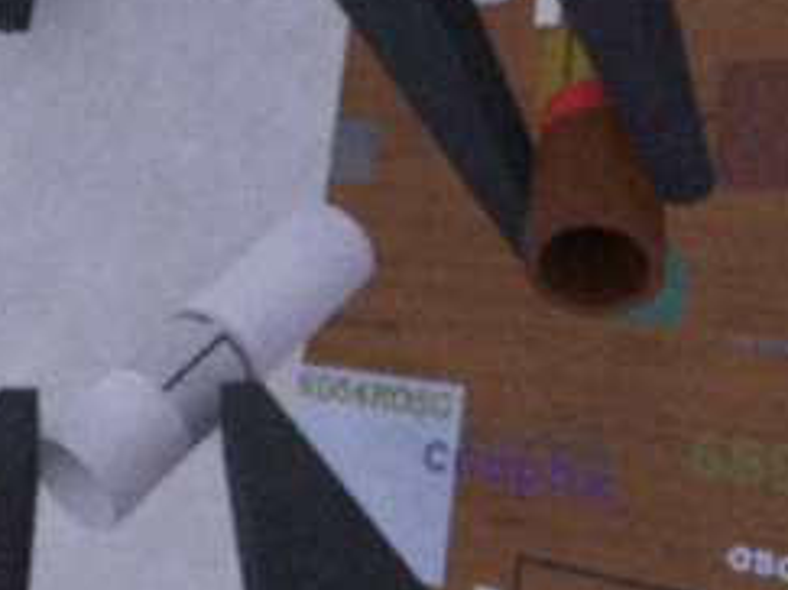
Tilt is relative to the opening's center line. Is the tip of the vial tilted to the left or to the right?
The tip is tilted to the right.
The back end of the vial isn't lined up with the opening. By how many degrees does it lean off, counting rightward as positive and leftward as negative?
-24°
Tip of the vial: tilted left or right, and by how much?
Right by 24°
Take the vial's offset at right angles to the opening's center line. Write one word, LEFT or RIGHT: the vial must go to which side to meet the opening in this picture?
RIGHT
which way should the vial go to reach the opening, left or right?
right
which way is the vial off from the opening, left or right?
left
